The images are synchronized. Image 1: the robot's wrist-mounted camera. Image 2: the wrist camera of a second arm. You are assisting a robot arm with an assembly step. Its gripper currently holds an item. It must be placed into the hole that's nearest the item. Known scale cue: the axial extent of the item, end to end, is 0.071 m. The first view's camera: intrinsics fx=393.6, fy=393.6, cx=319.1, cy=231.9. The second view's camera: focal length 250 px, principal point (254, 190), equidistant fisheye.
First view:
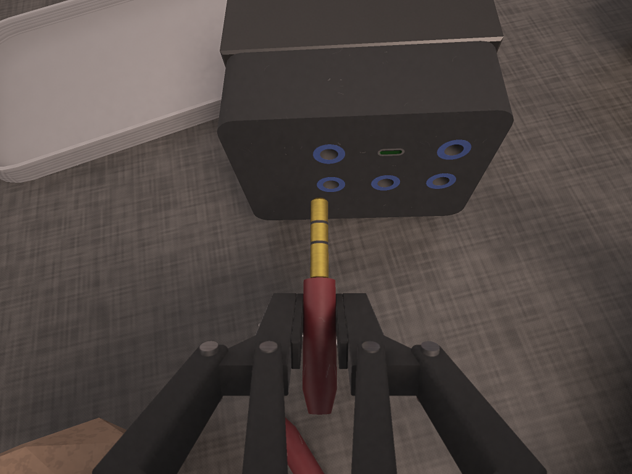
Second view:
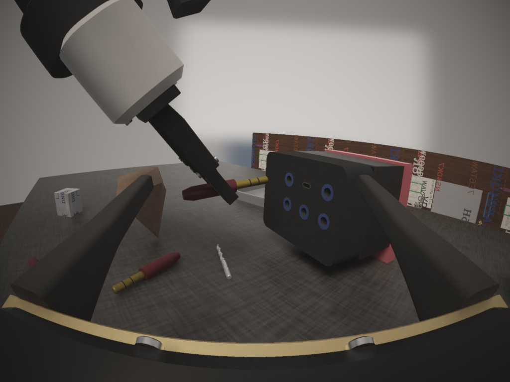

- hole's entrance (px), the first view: (329, 154)
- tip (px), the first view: (319, 199)
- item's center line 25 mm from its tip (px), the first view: (319, 266)
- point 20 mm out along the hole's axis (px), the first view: (329, 199)
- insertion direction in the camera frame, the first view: [0.00, -0.91, 0.42]
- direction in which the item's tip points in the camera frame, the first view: [0.00, -0.95, 0.32]
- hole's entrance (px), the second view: (289, 179)
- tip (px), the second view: (267, 179)
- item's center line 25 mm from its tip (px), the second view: (240, 184)
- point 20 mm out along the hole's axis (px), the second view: (269, 180)
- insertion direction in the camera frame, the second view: [0.88, -0.07, 0.47]
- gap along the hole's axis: 20.1 mm
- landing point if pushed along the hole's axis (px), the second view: (286, 178)
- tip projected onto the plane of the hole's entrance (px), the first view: (319, 154)
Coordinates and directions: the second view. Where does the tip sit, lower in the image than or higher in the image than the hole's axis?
higher
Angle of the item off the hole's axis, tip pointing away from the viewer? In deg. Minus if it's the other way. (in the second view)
-2
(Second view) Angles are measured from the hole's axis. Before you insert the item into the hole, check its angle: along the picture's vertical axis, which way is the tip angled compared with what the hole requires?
Up
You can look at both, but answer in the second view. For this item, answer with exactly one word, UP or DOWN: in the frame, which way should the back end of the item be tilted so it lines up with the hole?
UP
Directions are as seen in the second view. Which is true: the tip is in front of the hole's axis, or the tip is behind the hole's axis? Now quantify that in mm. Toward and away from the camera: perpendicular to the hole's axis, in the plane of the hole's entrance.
3.6 mm behind
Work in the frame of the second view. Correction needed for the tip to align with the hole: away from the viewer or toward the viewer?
toward
